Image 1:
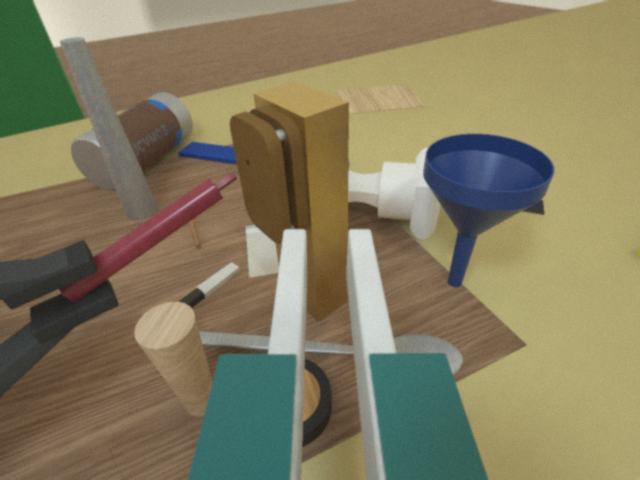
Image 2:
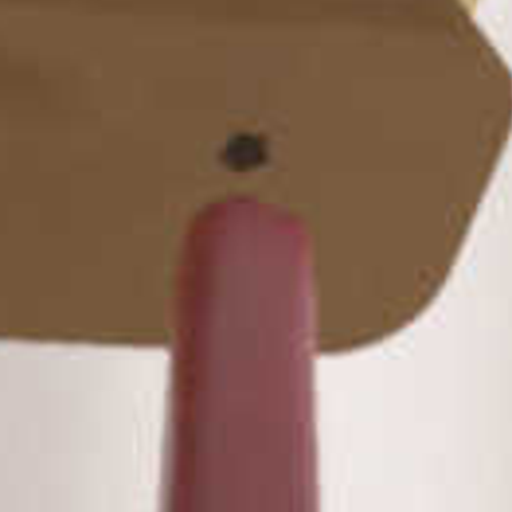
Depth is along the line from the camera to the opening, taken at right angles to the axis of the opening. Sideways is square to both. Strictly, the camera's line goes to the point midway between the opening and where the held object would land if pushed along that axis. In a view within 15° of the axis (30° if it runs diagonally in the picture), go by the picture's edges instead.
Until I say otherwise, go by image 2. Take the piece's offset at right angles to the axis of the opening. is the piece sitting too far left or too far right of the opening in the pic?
too far left
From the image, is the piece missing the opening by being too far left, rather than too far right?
Yes
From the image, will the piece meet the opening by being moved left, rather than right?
No
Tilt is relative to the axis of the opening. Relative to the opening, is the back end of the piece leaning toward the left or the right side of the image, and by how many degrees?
Toward the left side, 10.9 degrees
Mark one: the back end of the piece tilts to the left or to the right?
left
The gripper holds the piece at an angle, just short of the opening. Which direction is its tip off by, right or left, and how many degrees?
Right, 10.9 degrees
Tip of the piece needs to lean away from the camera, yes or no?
No
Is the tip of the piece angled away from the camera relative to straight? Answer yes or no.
yes
